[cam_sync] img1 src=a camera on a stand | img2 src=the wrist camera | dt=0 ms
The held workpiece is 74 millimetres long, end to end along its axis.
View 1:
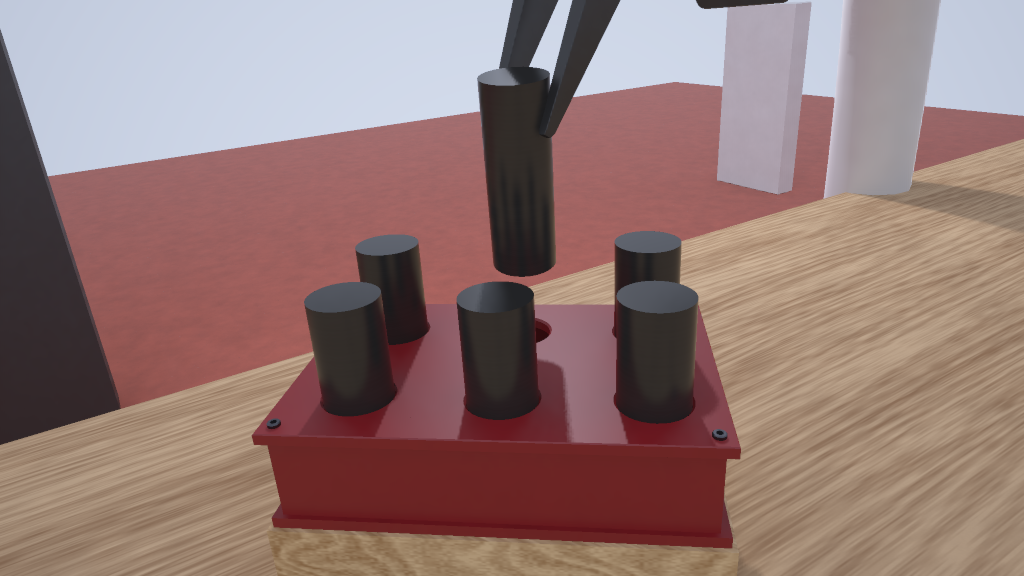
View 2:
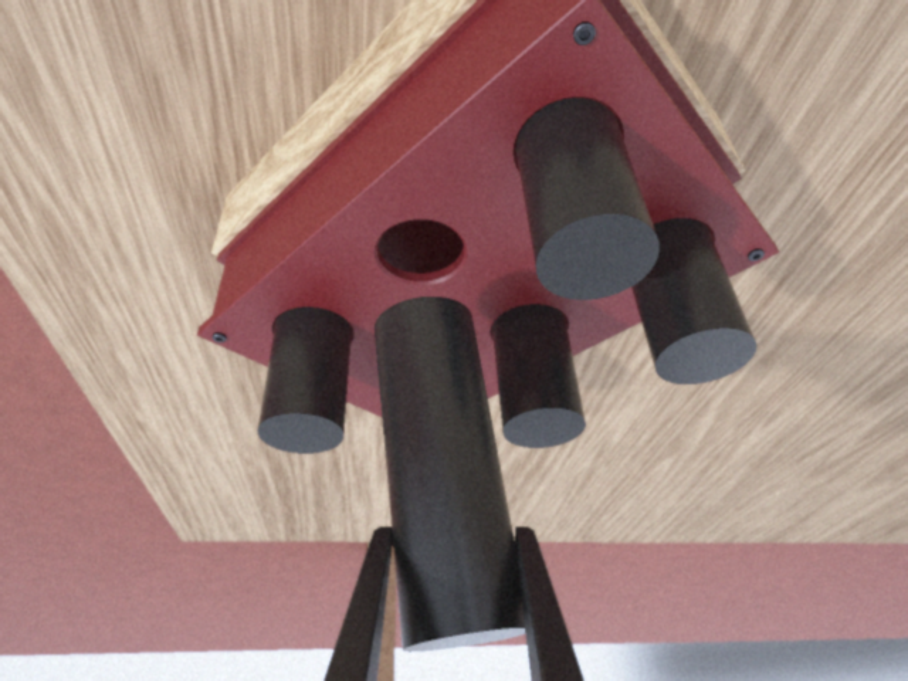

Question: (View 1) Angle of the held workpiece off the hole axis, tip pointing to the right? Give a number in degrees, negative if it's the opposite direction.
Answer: 1
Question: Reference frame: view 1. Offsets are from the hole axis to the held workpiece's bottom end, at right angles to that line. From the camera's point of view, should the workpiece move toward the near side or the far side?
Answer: Toward the near side.
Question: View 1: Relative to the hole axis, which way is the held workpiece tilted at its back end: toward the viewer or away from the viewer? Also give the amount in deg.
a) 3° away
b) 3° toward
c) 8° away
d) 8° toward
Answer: d
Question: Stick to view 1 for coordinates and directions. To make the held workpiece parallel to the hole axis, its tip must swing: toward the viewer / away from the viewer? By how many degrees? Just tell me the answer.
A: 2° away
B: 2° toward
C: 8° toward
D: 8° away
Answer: C
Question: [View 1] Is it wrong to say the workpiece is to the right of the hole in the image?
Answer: No
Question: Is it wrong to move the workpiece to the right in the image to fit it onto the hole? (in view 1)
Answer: Yes
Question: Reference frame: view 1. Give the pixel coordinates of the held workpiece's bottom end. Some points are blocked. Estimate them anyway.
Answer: (524, 261)
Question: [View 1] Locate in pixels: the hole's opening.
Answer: (519, 330)
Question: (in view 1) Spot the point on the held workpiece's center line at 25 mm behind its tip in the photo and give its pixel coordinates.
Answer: (521, 204)
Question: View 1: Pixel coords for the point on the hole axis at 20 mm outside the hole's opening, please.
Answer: (516, 286)
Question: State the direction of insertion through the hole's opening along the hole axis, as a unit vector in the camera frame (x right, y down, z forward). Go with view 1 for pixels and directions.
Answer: [0.05, 0.92, 0.39]
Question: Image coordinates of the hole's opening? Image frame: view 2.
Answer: (421, 254)
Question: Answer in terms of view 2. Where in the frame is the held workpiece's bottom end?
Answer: (423, 325)
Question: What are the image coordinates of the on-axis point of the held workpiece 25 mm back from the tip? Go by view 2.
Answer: (436, 413)
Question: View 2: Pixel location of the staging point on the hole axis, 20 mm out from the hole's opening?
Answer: (421, 306)
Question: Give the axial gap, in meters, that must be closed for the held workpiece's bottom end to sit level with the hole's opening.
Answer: 0.0300 m
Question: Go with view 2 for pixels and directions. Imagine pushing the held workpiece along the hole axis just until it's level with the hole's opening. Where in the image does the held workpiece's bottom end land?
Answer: (422, 243)
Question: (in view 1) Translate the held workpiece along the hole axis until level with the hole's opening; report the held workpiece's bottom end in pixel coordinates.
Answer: (528, 327)
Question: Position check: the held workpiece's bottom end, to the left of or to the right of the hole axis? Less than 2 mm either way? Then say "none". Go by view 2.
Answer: none
